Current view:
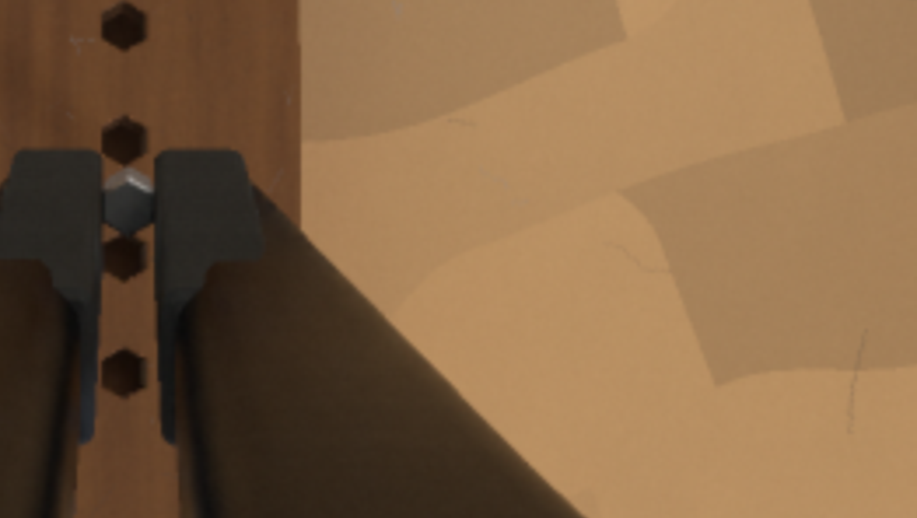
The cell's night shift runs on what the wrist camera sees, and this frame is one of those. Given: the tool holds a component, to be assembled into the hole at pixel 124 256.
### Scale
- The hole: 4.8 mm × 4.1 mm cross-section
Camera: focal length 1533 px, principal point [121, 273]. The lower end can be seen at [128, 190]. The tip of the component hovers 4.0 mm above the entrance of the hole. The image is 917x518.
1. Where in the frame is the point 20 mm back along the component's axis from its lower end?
[128, 200]
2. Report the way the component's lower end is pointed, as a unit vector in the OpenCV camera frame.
[0.00, -0.09, 1.00]
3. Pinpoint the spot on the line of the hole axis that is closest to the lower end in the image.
[127, 252]
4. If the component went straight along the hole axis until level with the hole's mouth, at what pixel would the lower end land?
[125, 195]
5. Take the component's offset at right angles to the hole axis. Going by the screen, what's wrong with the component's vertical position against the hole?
It's high
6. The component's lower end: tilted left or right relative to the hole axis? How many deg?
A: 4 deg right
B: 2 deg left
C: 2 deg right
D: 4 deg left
A
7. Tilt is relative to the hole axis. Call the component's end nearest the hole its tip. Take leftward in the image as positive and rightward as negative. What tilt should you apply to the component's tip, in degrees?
4°
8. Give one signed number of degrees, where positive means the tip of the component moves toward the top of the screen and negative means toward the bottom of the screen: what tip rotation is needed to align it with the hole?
-9
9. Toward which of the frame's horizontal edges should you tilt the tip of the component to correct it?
Toward the bottom edge
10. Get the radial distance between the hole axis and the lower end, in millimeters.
5.6
